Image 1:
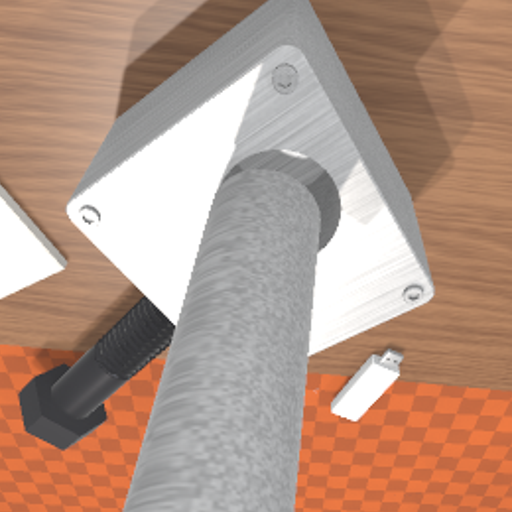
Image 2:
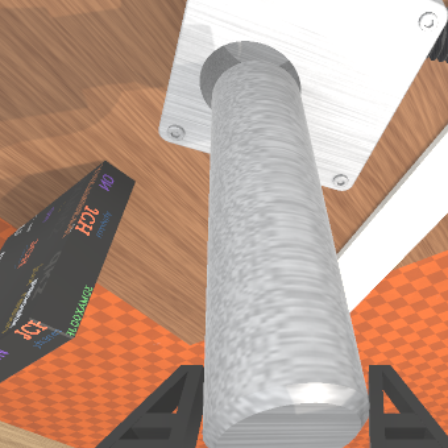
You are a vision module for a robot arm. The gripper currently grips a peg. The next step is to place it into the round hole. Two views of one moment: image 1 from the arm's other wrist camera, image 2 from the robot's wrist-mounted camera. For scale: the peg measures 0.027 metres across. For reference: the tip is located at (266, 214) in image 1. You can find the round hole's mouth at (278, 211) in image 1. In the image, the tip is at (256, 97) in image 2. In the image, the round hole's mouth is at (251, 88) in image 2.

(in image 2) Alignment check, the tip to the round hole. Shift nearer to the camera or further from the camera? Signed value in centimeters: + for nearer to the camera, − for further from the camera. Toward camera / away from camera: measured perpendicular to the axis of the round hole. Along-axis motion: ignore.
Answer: 0.20

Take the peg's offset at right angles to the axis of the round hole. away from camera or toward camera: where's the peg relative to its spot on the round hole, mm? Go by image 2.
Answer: away from camera, 2.0 mm

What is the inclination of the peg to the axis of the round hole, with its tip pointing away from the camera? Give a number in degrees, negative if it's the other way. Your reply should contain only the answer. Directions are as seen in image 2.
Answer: 2

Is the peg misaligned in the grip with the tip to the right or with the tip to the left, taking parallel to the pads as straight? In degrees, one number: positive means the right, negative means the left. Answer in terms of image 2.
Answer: -11
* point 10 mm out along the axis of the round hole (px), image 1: (277, 233)
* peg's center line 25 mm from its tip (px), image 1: (253, 283)
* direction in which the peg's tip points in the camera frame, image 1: [0.10, -0.79, 0.60]
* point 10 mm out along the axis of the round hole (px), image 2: (248, 105)
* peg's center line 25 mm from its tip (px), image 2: (261, 144)
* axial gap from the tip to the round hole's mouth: 0.16 cm
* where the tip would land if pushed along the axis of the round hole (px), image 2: (257, 95)
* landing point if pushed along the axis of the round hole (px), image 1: (266, 211)

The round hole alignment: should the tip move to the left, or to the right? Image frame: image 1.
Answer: right

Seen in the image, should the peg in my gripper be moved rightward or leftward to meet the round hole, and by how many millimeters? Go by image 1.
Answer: Rightward, 3.0 mm
